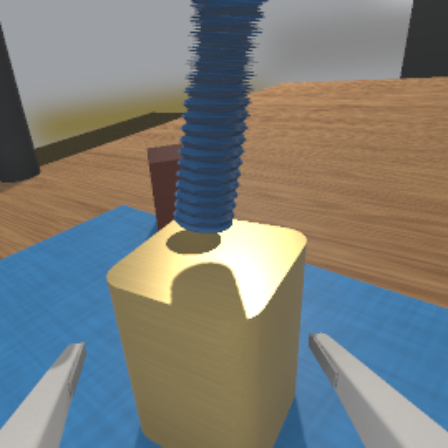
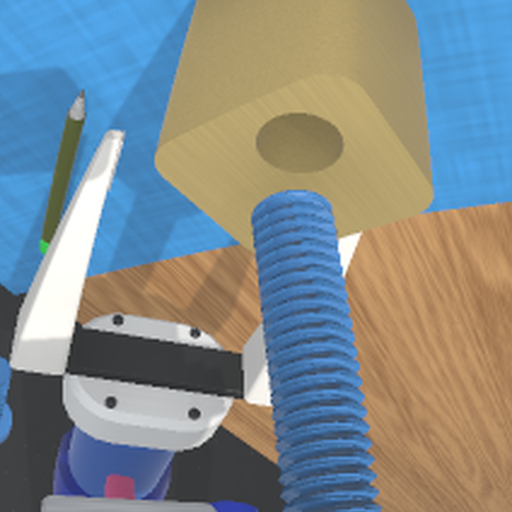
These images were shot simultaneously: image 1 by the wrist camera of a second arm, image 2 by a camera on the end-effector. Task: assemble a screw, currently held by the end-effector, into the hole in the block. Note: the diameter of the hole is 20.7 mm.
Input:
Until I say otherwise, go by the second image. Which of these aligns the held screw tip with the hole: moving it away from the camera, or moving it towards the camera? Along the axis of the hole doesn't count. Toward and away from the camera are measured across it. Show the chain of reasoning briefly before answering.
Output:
The second image: tip at (291, 212), hole at (299, 144)
The first image: tip at (202, 221), hole at (193, 240)
Let g be the gap along the axis, d the offset away from the second image's camera, and s the offset to the right in the second image
s ≈ -0.7 mm
In the second image it looks 16.6 mm out along the axis: 0.71 g + 0.71 d = 16.6
In the first image it looks 6.0 mm out along the axis: 0.88 g - 0.44 d + 0.18 s = 6.0
Solving: g = 12.4 mm, d = 10.9 mm
So: Towards
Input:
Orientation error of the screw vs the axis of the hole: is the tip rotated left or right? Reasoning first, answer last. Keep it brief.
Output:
Tip at (291, 212)
50 mm back along its center line: (318, 409)
If it were straight, that would be at (277, 405)
The difference has a component of 41.7 px right
At about 4.9 px/mm, that's 41.7 / 4.9 = 8.5 mm
Its tail end leans asin(8.5 / 50) = 10° that way, so its tip points left
So: Left
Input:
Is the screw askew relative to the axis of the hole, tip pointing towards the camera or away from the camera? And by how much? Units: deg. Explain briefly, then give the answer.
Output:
If it were straight, the screw would be seen about 51° from end-on
It's seen about 54° from end-on
Its tail end leans 54 - 51 = 3° away from the camera, so its tip points towards the camera
So: Towards, 3 degrees
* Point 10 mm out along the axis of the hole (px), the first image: (191, 216)
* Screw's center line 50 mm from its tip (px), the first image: (222, 50)
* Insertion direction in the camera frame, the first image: [0.12, 0.87, 0.49]
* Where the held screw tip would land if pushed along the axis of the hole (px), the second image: (294, 174)
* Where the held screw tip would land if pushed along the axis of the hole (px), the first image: (205, 253)
